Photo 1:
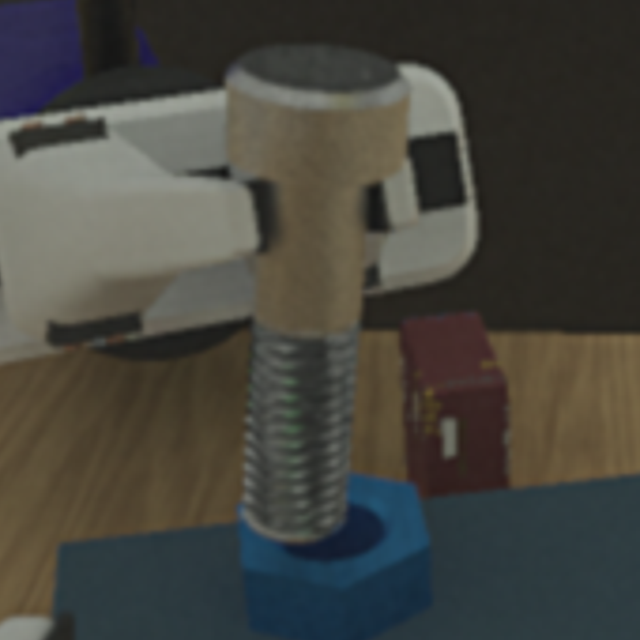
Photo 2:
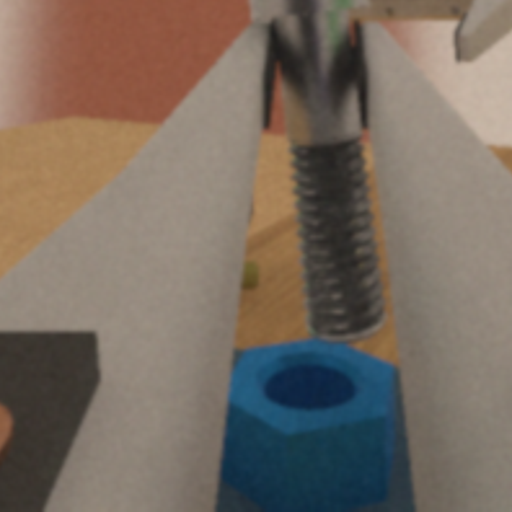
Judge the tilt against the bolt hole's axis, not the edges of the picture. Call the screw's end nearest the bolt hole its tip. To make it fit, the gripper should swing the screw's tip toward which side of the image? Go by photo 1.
Right

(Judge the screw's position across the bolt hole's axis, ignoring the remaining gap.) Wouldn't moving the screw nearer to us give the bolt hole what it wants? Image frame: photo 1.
No

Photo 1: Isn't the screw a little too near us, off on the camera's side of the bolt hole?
Yes

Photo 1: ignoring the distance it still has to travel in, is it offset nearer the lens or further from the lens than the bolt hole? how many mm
nearer the lens, 6.4 mm

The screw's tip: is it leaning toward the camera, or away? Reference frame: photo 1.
toward

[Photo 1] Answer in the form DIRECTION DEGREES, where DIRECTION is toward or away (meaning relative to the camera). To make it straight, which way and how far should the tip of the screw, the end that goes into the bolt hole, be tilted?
away 2

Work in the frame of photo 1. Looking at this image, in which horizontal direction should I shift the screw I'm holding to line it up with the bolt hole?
To the right.

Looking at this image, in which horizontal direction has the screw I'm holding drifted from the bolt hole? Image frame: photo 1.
To the left.

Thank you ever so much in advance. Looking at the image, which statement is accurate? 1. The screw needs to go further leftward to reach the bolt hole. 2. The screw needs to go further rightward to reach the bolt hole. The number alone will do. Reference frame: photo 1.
2
